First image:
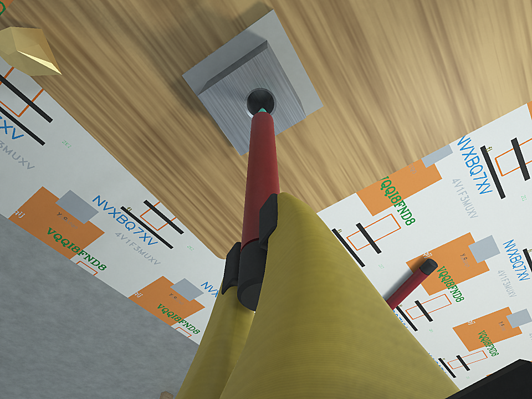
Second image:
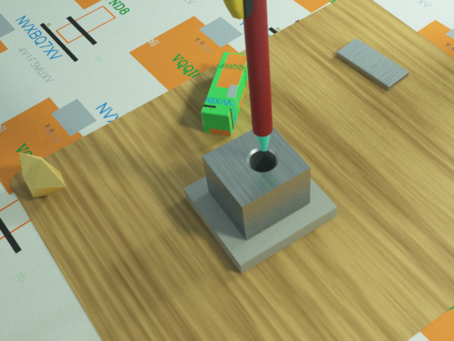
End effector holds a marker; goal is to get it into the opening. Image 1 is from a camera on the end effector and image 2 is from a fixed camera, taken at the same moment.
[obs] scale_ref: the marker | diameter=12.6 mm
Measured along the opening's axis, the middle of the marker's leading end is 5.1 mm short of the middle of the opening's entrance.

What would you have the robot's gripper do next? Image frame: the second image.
It's lined up and straight, so push it straight in.
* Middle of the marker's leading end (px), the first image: (262, 108)
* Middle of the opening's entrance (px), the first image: (260, 104)
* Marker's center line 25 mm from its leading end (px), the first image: (262, 121)
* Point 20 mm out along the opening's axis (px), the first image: (260, 114)
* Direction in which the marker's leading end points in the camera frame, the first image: [-0.01, -0.55, 0.84]
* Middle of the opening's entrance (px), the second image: (262, 159)
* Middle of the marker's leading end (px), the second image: (264, 155)
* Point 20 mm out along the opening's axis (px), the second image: (261, 140)
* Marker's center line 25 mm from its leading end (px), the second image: (262, 130)
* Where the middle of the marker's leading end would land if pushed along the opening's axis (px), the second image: (264, 160)
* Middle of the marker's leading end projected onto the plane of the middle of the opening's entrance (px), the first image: (262, 105)
